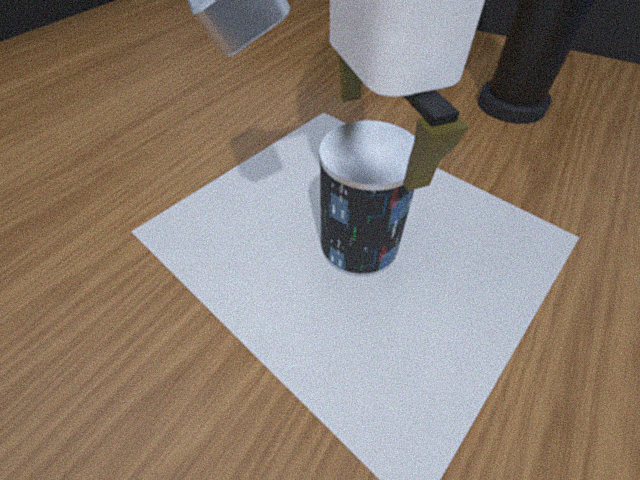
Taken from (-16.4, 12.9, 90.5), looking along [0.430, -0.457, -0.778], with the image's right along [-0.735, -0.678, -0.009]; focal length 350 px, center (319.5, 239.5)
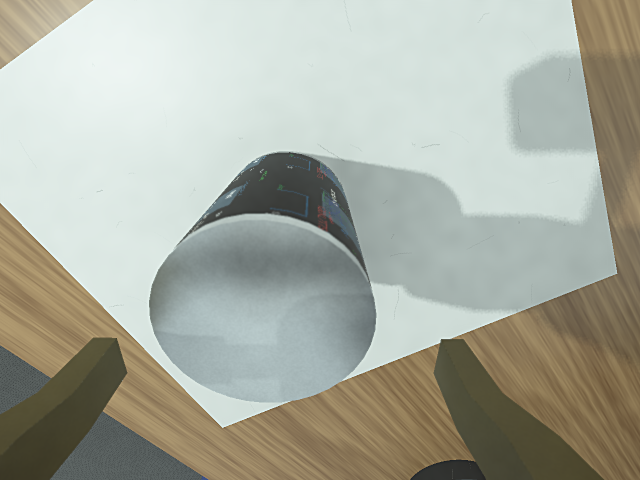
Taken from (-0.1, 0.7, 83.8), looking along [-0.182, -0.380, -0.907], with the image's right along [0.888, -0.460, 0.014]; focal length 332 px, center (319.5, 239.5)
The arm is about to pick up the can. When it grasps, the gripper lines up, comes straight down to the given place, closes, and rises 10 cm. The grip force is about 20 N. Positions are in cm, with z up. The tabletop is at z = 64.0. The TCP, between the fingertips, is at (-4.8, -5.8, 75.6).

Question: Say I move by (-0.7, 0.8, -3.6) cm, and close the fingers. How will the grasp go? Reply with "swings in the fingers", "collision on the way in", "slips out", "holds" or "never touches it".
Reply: holds
